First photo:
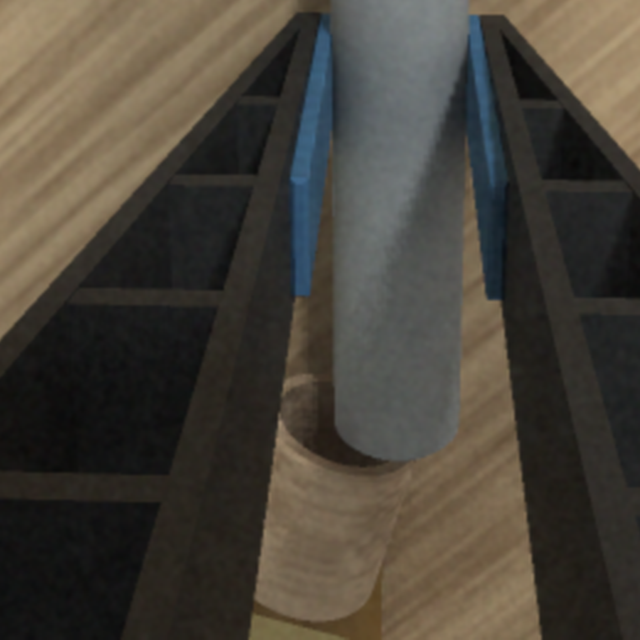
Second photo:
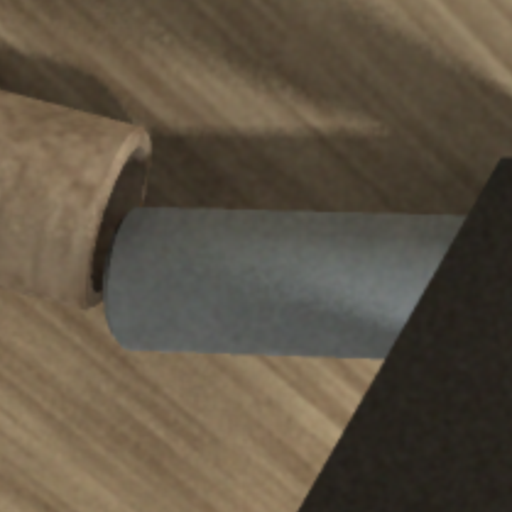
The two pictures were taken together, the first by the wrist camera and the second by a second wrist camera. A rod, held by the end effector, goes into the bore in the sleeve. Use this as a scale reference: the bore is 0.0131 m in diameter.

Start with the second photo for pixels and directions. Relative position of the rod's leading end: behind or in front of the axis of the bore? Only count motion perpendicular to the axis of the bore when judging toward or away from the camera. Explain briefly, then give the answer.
The second photo: tip at [127, 277], bore at [119, 219]
The first photo: tip at [396, 424], bore at [341, 422]
Let g be the gap along the axis, d the offset away from the second photo's camera, and s the offset downward in the second photo
s ≈ 4.7 mm
In the second photo it looks 2.1 mm out along the axis: 0.98 g + 0.21 d = 2.1
In the first photo it looks 5.3 mm across the axis (right is positive): 0.4 d + 0.92 s = 5.3
Solving: g = 1.6 mm, d = 2.4 mm
Answer: Behind

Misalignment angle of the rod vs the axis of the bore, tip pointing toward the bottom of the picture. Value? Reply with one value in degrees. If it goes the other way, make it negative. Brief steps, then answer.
Tip at [127, 277]
20 mm back along its center line: [352, 284]
If it were straight, that would be at [348, 334]
The difference has a component of 49.1 px toward the top of the picture
At about 11.53 px/mm, that's 49.1 / 11.53 = 4.3 mm
Its back end leans asin(4.3 / 20) = 12° that way, so its tip points toward the bottom of the picture
Answer: 12

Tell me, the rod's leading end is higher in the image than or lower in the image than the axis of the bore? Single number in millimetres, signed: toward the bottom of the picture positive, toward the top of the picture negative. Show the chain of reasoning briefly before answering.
Tip at [127, 277], bore at [119, 219]
Gap along the axis ≈ 1.7 mm
Pushed straight in, it lands at [109, 273]
Its miss has a component of 54.9 px toward the bottom of the picture
Scale that way ≈ 11.62 px/mm
Offset = 54.9 / 11.62 = 4.7 mm
Answer: 4.7

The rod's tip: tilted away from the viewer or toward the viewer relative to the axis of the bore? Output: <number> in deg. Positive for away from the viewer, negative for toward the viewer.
10
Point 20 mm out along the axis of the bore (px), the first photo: [396, 249]
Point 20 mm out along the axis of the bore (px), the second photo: [344, 277]
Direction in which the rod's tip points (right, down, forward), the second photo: [-1.00, -0.02, 0.07]
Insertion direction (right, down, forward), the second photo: [-0.96, -0.26, -0.06]
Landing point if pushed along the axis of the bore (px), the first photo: [392, 438]
